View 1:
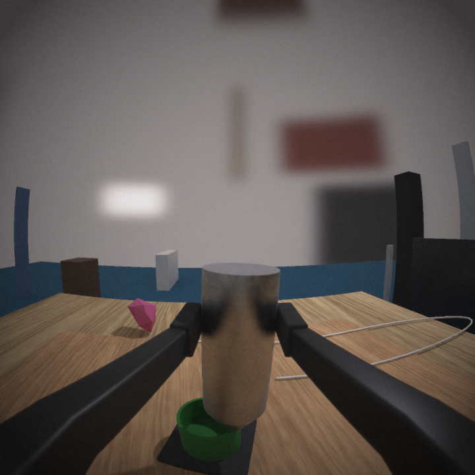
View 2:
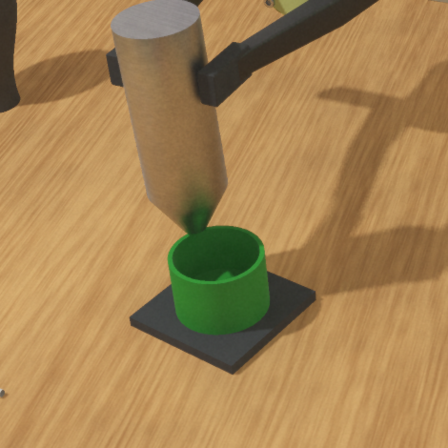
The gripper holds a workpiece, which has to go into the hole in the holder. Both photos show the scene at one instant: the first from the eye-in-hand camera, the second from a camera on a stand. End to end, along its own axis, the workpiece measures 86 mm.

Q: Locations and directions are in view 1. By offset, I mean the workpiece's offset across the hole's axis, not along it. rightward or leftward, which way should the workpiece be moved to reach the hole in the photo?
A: leftward
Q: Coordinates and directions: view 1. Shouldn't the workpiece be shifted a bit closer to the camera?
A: No
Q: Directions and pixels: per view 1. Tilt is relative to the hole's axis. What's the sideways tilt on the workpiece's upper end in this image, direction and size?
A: Right, 2°
